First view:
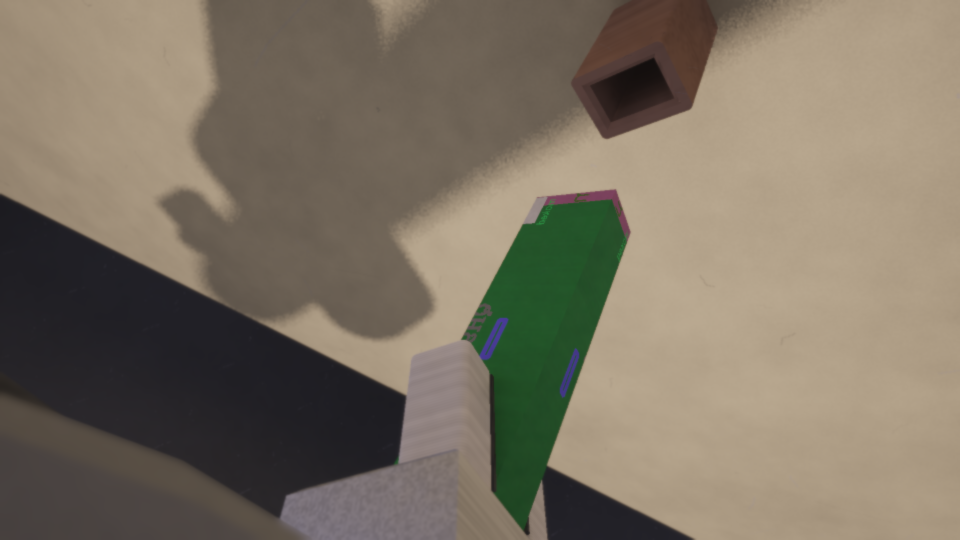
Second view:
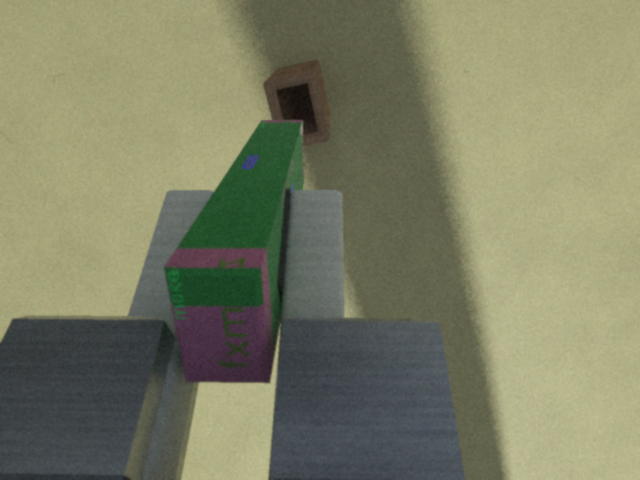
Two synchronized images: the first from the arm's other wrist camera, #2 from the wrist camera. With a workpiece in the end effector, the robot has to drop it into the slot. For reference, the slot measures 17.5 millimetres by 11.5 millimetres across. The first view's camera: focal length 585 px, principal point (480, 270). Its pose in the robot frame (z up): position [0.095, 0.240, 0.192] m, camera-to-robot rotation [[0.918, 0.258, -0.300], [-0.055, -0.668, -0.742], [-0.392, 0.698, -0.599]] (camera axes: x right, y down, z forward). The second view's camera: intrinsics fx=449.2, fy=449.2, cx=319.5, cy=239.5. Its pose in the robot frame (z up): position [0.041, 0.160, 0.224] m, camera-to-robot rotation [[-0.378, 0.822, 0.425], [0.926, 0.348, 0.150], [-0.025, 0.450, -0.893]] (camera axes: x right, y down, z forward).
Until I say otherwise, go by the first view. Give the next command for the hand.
Turn the workpiece 12° anticlockwise, as seen from its back end. Shift the workpiece 2 mm to the left. Then slide it straight in.
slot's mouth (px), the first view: (630, 94)
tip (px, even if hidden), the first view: (584, 212)
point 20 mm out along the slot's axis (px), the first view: (608, 140)
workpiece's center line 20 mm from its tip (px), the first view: (552, 284)
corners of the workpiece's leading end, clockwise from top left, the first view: (542, 197), (614, 190), (627, 227), (557, 232)
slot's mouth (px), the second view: (297, 112)
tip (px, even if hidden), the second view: (283, 150)
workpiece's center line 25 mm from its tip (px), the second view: (272, 182)
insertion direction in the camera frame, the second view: [0.02, -0.45, 0.89]
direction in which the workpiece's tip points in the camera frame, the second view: [0.02, -0.45, 0.89]
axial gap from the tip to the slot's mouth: 45 mm
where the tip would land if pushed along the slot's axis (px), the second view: (295, 116)
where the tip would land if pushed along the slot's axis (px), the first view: (636, 95)
